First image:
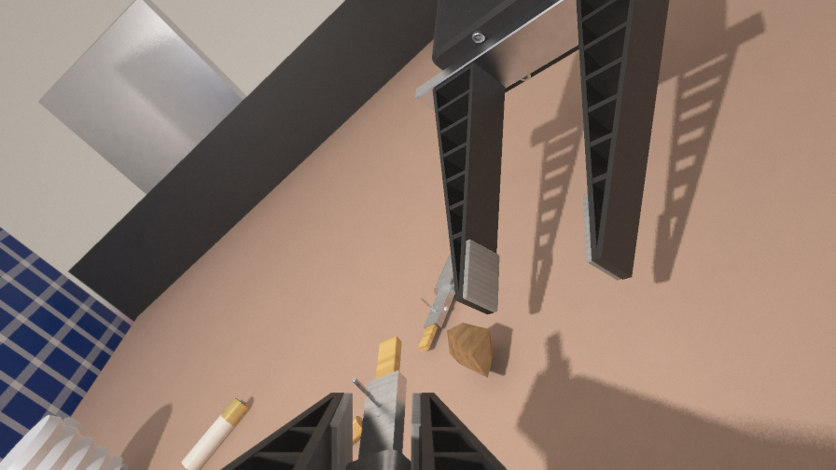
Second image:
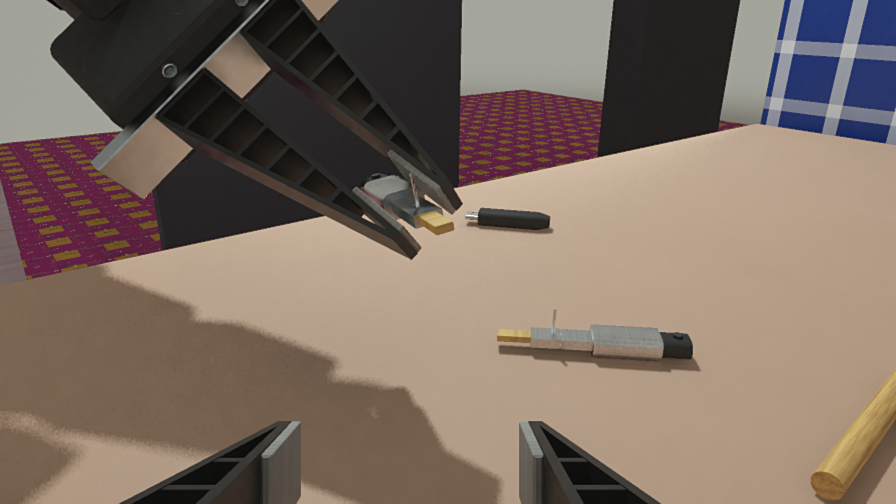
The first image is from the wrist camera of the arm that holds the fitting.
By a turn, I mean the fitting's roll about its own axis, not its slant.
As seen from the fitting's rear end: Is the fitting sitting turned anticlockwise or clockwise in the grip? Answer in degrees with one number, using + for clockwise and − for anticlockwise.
-32
